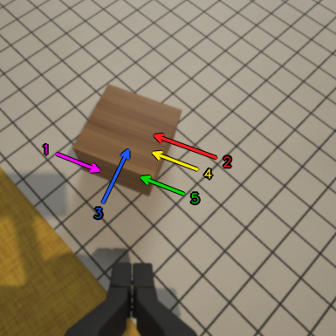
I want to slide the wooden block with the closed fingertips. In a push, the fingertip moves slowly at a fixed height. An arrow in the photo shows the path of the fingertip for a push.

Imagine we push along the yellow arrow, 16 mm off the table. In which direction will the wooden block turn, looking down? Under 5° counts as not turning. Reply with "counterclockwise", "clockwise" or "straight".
straight
